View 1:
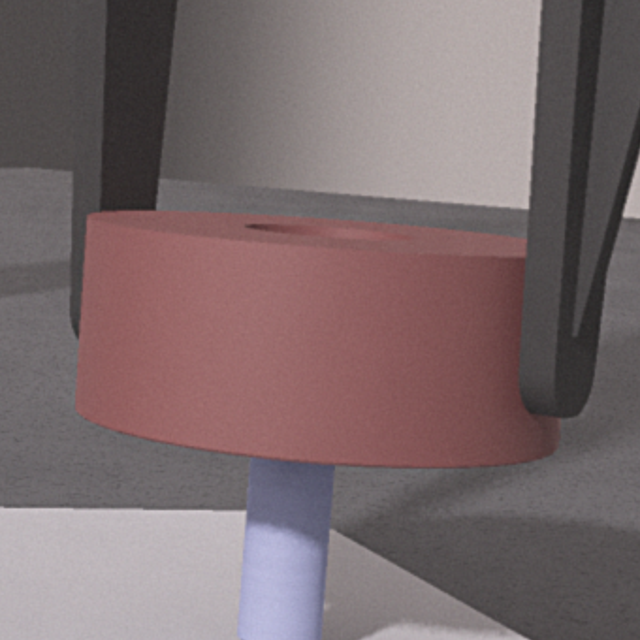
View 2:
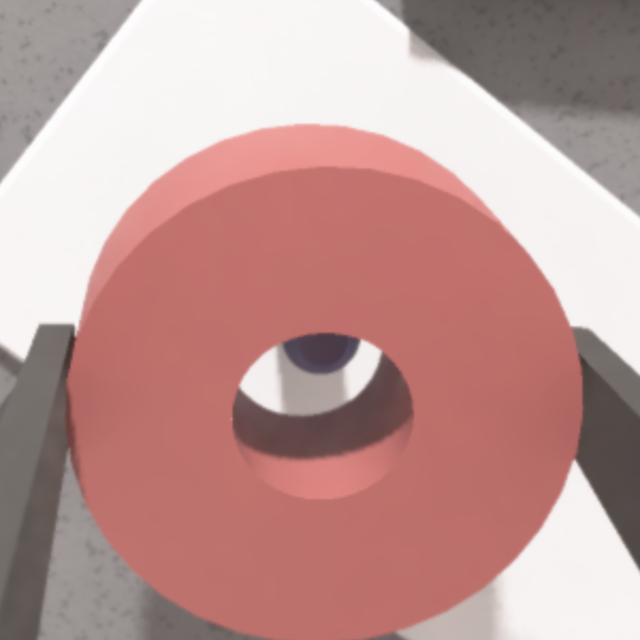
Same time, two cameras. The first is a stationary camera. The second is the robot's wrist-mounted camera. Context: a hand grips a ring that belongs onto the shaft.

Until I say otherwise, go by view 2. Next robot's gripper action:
It's lined up and straight, so push it straight on.
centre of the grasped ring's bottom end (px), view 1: [313, 425]
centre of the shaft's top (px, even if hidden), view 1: [295, 423]
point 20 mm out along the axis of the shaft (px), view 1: [309, 233]
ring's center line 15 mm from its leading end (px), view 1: [324, 282]
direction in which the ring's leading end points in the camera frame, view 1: [-0.06, 0.99, 0.10]
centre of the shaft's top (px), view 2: [323, 343]
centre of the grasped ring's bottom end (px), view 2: [303, 343]
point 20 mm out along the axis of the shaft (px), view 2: [345, 417]
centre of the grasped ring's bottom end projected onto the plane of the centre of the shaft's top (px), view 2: [303, 342]
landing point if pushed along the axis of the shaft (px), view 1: [313, 426]
